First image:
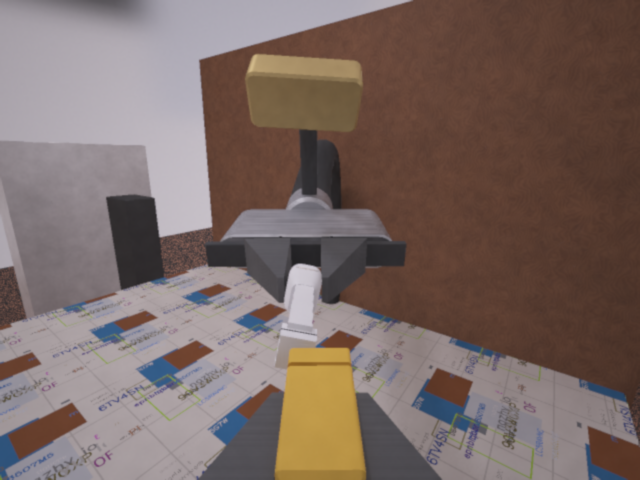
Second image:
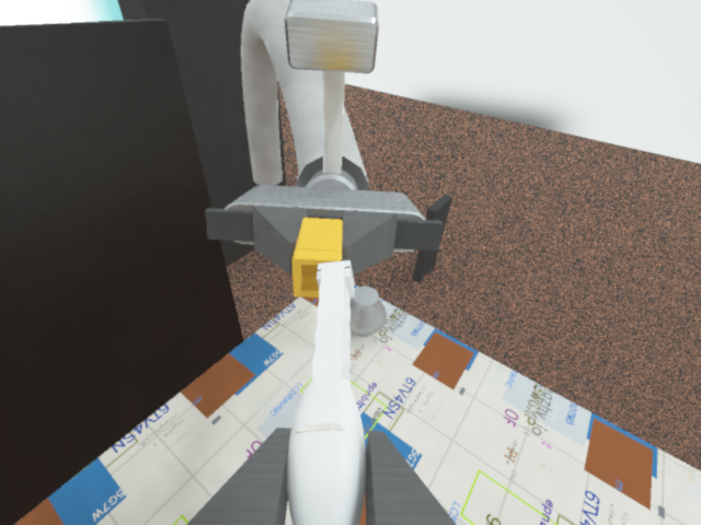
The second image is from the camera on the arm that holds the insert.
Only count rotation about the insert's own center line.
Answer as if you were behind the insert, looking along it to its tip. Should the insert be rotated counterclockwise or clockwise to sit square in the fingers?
Clockwise
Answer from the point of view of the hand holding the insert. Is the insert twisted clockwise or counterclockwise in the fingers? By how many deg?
Counterclockwise, 11.7°
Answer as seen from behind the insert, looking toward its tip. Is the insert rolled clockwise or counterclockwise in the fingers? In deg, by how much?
Counterclockwise, 11.7°
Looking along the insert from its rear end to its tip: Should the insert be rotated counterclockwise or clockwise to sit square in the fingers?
Clockwise
